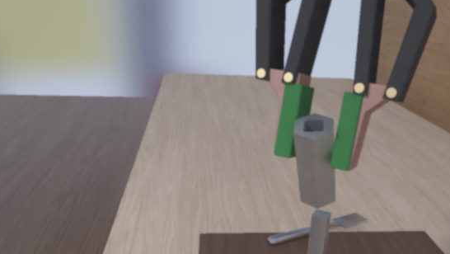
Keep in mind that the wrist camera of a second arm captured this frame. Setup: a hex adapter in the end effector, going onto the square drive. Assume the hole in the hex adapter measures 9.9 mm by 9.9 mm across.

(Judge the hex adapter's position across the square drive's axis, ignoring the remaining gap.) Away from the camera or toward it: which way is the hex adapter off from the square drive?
toward

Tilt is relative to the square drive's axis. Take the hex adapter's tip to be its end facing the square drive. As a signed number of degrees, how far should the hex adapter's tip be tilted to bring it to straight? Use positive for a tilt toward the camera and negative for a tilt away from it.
+20°

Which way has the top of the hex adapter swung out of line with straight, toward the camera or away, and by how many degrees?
Toward the camera, 20°

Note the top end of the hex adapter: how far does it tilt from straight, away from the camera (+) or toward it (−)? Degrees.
-20°

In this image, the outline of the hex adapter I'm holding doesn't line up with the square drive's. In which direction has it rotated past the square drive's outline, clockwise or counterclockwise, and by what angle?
Counterclockwise, 16°.

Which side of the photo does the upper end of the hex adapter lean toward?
The left.

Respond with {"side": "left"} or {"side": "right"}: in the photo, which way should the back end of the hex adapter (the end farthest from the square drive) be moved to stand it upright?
{"side": "right"}

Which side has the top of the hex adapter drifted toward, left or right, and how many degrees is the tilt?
Left, 7°

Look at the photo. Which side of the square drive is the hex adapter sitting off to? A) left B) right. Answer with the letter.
A
